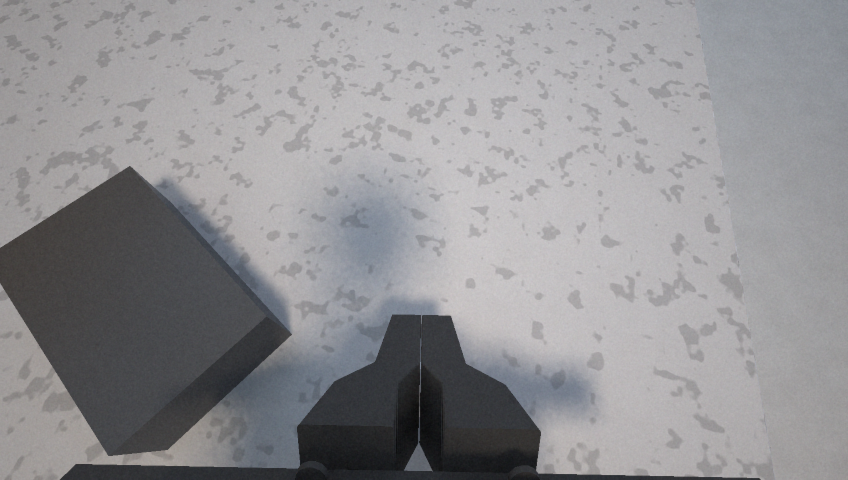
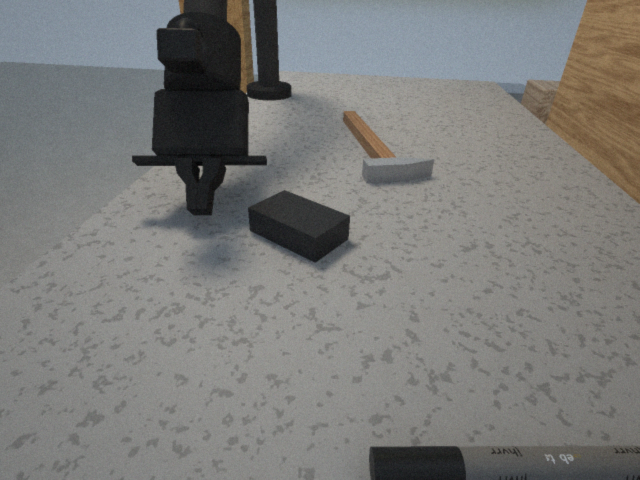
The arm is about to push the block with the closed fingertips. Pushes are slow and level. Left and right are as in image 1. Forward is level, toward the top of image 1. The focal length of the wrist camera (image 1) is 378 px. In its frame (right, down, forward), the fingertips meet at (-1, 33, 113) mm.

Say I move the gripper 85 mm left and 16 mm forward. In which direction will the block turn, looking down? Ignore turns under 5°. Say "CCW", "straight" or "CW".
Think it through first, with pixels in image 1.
The push goes from (420, 350) to (150, 297).
In image 1, it goes mostly left.
The center of mass is at (147, 298). Projected to the push's height, it's at (139, 294).
The push's line passes through the center of mass.
Pushing left, through the center of mass, slides it with almost no turn.
Answer: straight
